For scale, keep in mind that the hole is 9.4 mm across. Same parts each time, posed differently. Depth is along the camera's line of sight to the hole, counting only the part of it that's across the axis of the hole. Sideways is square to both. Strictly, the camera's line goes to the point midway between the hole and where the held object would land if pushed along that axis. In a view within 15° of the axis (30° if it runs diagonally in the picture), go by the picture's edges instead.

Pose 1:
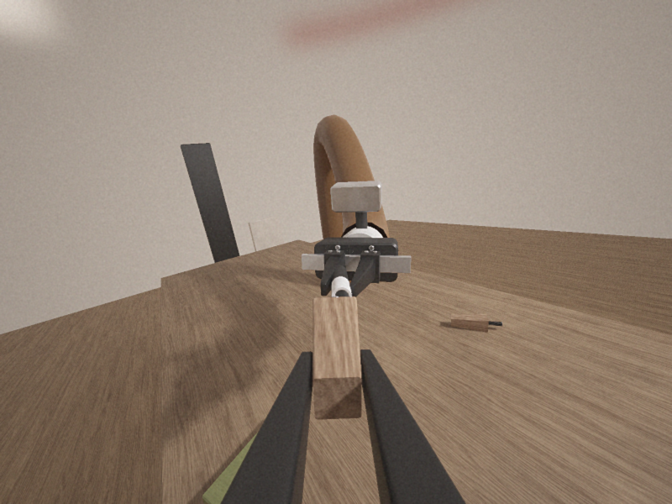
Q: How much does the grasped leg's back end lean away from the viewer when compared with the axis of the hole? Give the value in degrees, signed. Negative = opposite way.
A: 0
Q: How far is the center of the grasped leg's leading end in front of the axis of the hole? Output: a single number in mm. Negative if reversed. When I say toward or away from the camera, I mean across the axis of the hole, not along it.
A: 0
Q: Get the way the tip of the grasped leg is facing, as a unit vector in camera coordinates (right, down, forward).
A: [-0.02, -0.20, 0.98]
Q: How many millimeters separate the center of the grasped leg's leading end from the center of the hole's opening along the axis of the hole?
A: 7 mm

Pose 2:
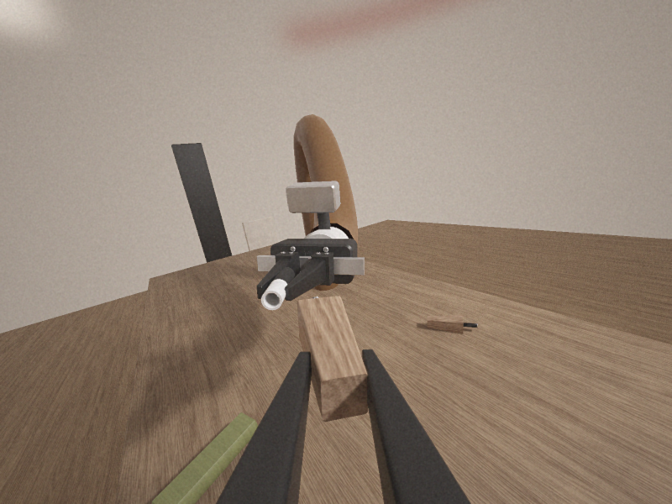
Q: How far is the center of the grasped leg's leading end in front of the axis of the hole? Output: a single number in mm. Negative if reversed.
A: 10
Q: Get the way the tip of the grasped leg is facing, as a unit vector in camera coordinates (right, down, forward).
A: [-0.20, -0.20, 0.96]
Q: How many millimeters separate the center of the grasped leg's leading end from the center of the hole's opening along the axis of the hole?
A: 4 mm

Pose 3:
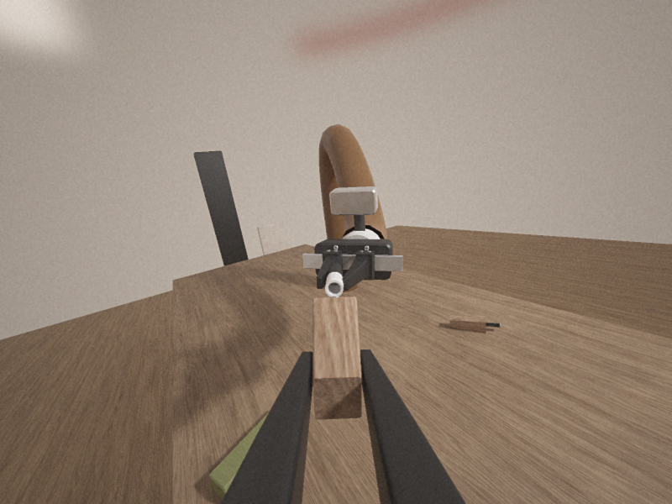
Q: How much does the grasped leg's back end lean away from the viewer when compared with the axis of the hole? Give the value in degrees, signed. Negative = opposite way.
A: 1
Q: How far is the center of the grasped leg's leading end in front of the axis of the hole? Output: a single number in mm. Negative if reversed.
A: 1
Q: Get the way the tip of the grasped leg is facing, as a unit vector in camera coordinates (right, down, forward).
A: [-0.02, -0.20, 0.98]
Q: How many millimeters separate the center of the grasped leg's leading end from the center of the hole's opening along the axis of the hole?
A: 28 mm

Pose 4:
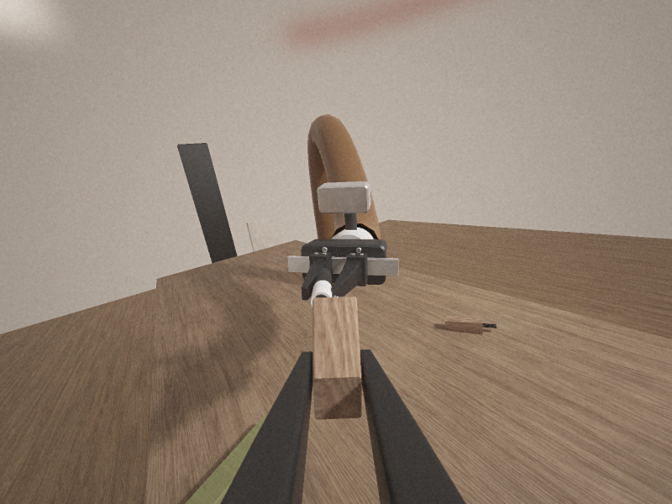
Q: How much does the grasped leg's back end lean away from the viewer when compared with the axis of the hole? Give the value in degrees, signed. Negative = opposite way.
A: 0
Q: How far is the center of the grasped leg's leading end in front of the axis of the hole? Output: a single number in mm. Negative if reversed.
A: 1
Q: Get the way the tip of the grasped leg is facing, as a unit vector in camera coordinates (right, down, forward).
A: [-0.02, -0.20, 0.98]
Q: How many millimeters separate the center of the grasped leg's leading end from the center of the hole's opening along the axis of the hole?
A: 1 mm

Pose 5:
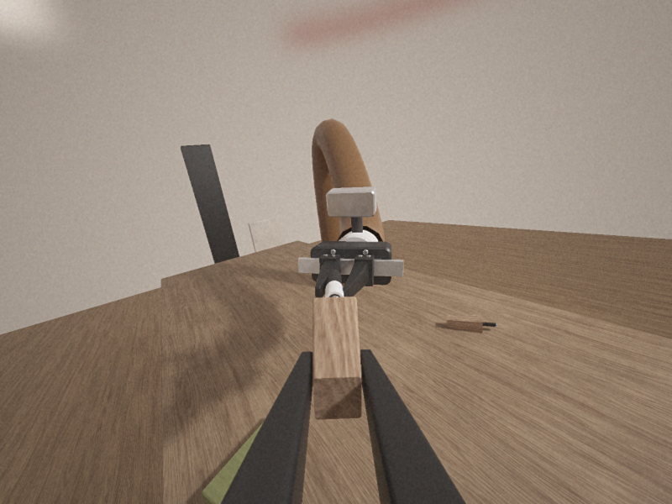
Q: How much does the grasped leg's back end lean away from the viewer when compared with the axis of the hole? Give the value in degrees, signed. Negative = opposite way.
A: 0
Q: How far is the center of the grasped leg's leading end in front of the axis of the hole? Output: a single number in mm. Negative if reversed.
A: 5
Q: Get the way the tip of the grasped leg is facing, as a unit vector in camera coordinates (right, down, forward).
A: [-0.02, -0.20, 0.98]
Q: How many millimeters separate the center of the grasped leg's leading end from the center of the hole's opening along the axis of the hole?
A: 14 mm

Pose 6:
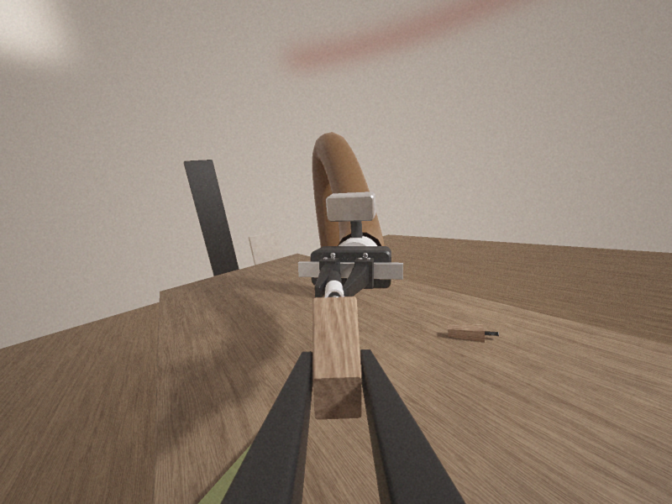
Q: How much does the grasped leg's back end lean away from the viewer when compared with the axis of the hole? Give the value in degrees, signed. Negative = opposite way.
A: 3
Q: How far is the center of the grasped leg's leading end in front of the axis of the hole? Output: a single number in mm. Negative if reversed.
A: 3
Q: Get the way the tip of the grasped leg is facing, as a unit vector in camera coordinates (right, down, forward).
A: [-0.02, -0.20, 0.98]
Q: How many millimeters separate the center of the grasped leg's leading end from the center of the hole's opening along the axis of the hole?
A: 14 mm

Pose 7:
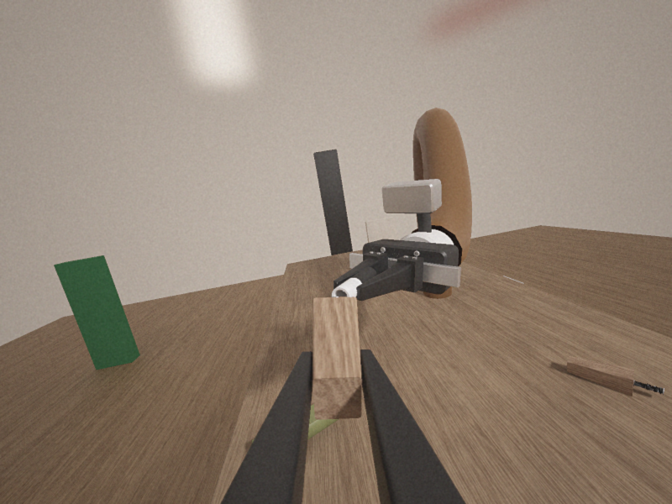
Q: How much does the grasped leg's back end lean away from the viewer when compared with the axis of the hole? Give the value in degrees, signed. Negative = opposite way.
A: -21
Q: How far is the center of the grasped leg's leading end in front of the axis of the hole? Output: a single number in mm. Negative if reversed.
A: 0
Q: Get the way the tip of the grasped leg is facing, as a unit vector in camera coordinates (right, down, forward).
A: [-0.02, -0.20, 0.98]
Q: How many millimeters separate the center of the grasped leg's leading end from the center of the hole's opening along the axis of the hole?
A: 9 mm

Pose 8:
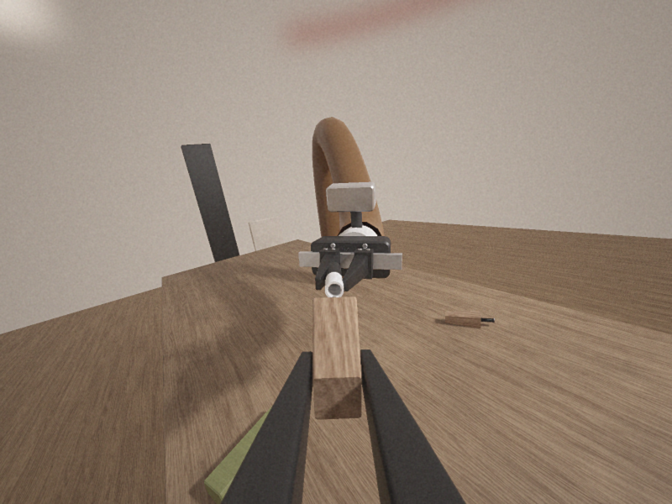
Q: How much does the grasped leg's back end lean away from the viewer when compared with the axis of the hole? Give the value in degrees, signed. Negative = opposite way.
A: 0
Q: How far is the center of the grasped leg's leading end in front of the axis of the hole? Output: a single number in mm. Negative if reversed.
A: 0
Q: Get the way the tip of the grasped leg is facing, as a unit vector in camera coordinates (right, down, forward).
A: [-0.02, -0.20, 0.98]
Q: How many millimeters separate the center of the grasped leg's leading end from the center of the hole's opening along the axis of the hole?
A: 20 mm
